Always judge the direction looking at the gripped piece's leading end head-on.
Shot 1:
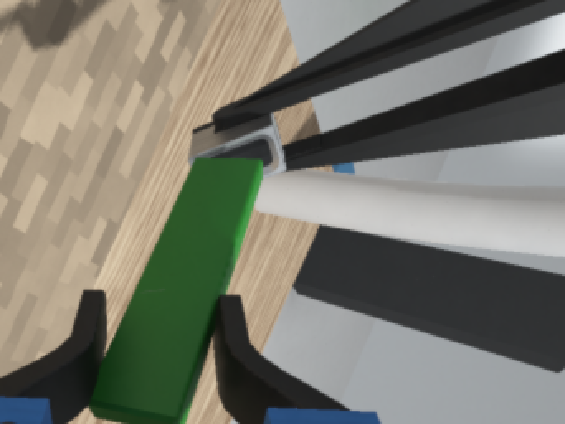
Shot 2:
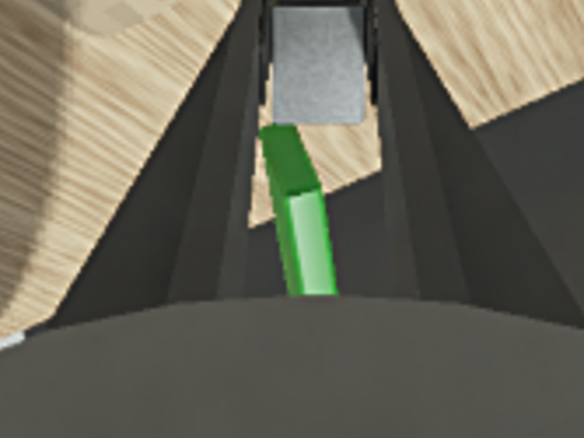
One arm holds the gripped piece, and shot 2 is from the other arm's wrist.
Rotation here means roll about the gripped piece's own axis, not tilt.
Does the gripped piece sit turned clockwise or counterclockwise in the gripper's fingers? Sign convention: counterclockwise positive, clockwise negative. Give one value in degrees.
-12

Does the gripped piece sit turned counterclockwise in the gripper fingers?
No
